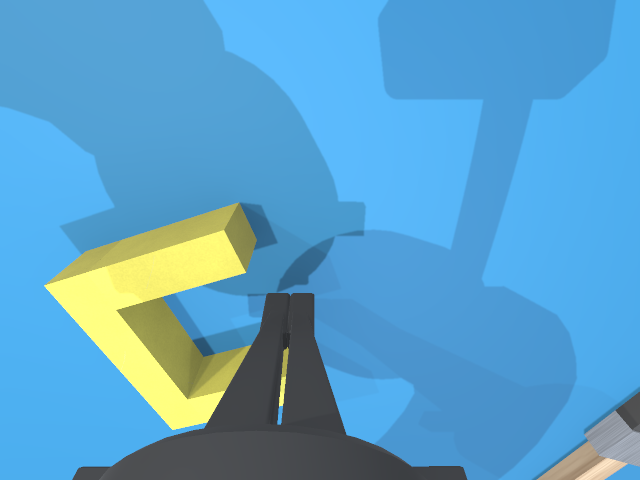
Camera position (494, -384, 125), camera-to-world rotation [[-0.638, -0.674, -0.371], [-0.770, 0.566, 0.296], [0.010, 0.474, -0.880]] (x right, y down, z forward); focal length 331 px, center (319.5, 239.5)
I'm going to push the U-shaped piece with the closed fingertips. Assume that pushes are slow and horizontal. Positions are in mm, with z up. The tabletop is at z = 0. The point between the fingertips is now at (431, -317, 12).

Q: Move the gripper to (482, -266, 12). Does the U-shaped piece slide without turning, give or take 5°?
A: No.

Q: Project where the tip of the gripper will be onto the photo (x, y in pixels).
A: (119, 288)

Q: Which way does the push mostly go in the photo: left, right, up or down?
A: left

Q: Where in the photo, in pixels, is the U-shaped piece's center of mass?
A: (187, 331)
